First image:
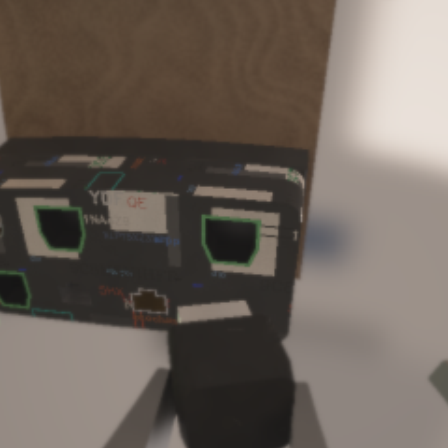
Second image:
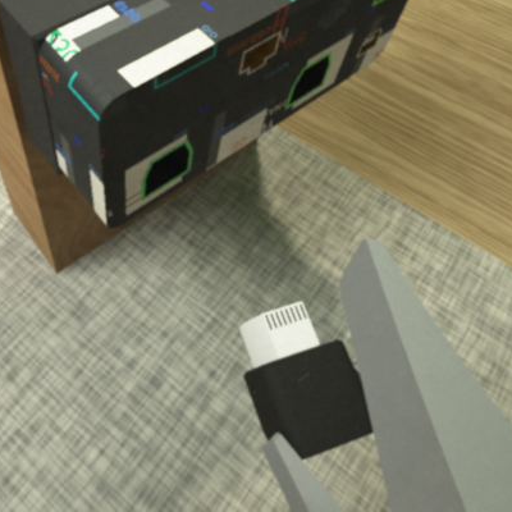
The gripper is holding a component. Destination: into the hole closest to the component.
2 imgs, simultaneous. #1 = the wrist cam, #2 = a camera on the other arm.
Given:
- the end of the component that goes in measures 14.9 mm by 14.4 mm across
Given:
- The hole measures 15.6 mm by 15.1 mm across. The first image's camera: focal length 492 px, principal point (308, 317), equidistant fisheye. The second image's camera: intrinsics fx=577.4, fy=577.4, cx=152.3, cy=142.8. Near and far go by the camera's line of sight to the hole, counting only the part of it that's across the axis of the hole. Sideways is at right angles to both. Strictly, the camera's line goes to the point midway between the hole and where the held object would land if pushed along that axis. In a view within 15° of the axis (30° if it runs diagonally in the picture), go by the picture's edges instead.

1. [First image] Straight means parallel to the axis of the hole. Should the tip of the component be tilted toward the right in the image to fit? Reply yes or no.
yes
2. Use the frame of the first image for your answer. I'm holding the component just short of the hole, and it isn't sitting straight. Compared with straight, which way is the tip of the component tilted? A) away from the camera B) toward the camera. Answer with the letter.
A
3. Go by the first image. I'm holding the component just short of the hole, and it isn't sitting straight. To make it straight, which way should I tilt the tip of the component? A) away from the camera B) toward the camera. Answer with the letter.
B
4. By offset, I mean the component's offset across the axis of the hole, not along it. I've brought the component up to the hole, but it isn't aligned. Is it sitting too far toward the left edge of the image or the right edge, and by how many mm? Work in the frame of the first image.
The right edge, 1.3 mm
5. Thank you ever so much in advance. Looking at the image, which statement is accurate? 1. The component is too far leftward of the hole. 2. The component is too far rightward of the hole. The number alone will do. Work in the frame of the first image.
2
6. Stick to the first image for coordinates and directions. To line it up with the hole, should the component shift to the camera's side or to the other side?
the other side
